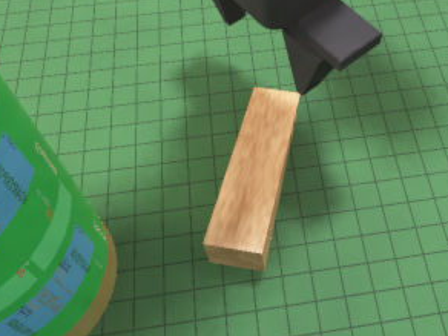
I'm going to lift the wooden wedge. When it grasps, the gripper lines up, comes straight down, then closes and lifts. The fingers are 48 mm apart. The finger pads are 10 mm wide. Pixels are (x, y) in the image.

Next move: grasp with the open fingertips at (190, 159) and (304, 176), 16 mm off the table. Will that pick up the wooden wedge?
No.
